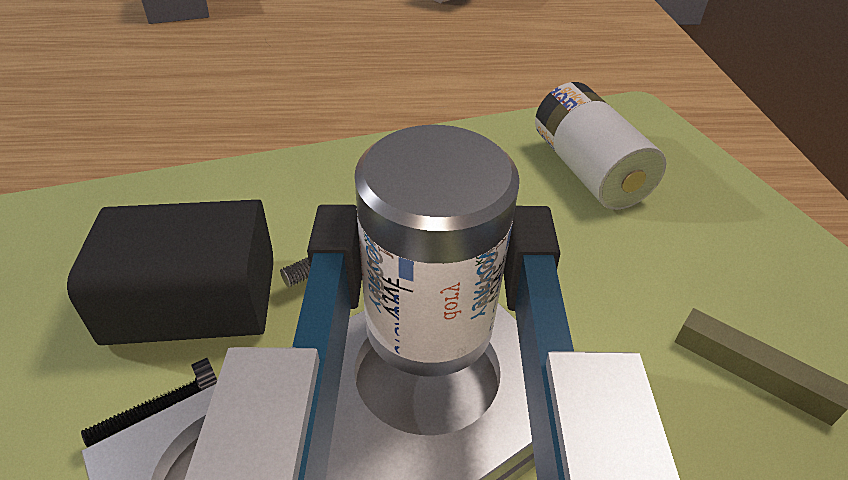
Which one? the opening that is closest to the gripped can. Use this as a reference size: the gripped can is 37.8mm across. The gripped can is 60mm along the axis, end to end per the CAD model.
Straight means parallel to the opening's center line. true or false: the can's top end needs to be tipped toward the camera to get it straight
false

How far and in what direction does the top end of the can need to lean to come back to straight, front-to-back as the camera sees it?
2° away from the camera

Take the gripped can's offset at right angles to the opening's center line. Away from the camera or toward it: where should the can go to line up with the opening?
Toward it
